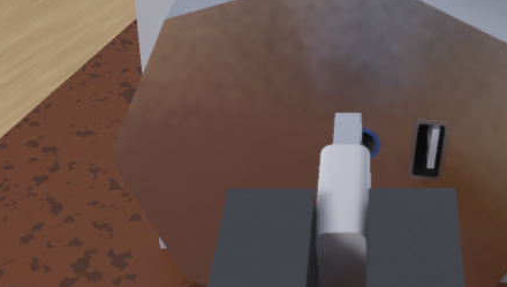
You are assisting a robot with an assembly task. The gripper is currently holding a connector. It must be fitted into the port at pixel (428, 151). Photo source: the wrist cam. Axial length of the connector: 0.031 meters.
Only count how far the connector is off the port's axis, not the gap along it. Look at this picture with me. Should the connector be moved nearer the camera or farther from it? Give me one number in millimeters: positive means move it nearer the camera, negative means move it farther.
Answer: -9.8 mm
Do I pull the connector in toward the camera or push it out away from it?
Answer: Push it out away from the camera, 9.8 mm.
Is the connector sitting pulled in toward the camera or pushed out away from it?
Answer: Pulled in toward the camera, 9.8 mm.
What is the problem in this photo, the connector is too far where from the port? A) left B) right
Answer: A
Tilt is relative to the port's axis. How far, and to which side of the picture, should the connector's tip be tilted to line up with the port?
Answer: 3° to the right
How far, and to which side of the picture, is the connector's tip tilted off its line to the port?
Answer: 3° to the left
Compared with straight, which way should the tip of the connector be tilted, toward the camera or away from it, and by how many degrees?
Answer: Away from the camera, 3°
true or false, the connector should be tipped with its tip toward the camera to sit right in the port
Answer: false
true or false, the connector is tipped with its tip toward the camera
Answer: true
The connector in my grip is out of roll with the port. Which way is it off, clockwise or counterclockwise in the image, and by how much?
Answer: Counterclockwise, by 5°.
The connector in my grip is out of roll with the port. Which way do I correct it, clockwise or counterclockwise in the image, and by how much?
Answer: Clockwise, by 5°.
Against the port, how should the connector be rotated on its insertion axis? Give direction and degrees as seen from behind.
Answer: Clockwise 5°
